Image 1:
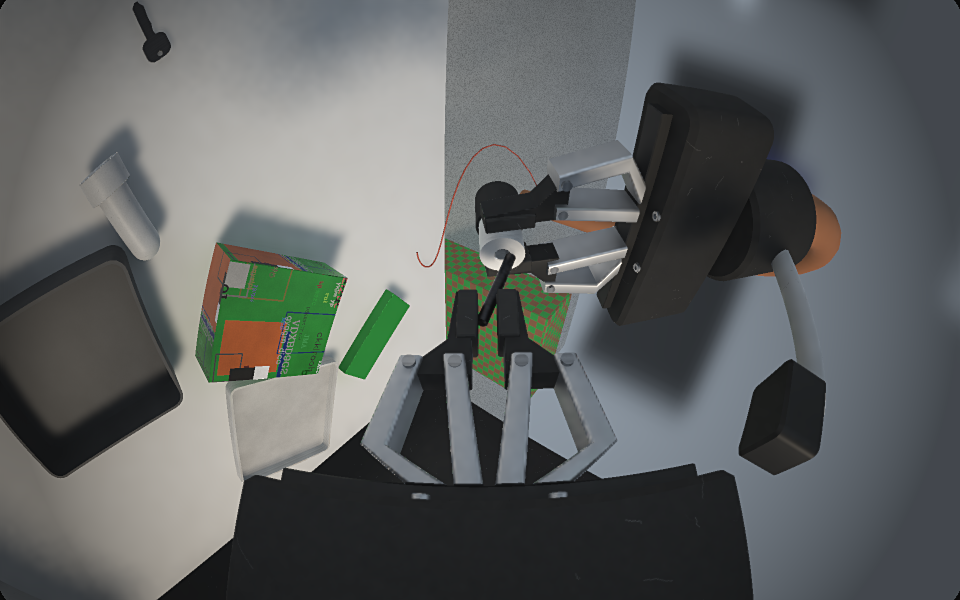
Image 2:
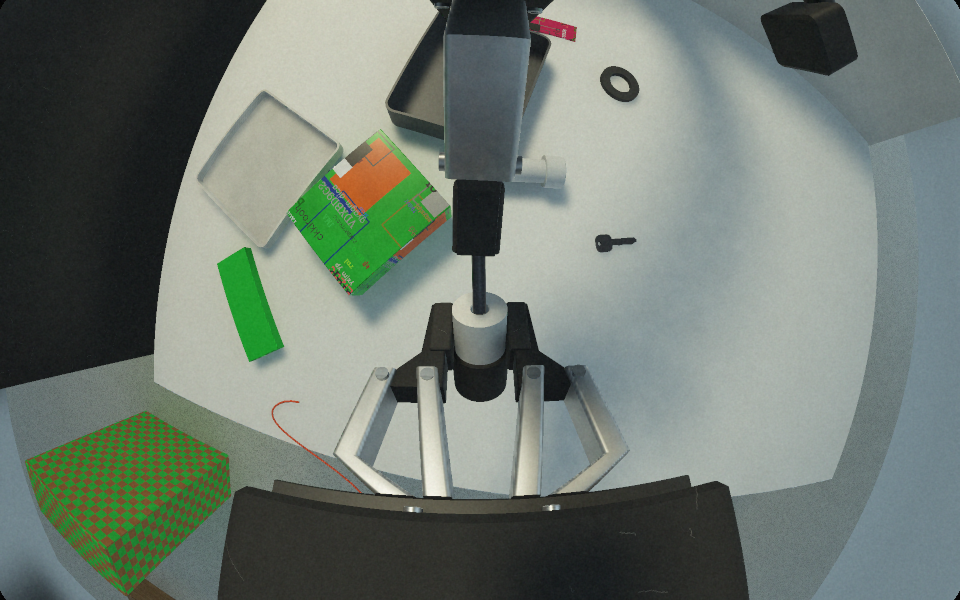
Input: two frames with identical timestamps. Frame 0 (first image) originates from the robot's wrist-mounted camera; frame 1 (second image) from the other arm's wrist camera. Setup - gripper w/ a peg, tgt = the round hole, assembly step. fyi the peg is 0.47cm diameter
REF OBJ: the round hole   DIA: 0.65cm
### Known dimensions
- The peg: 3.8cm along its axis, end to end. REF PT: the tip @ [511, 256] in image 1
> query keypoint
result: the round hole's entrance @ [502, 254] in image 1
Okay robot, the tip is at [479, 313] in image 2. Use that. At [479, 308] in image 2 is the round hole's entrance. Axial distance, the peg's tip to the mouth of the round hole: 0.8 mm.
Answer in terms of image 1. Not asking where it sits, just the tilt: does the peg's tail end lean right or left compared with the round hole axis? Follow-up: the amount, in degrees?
left, 21.8°
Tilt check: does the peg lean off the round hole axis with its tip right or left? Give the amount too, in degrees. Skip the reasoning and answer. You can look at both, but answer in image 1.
right, 21.8°
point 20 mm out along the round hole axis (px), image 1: [505, 290]
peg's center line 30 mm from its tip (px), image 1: [488, 308]
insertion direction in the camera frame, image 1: [-0.02, -0.79, 0.62]
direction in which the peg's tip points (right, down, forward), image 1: [0.35, -0.75, 0.56]
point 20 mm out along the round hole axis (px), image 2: [479, 261]
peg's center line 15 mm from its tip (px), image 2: [478, 271]
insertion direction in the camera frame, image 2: [0.01, 0.78, 0.63]
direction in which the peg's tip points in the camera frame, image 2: [0.01, 0.96, 0.29]
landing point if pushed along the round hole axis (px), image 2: [479, 315]
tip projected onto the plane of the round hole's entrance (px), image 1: [510, 254]
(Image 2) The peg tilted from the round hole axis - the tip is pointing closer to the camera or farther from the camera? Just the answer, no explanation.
closer
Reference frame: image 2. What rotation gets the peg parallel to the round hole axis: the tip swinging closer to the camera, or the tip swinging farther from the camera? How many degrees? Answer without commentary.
farther, 21.9°
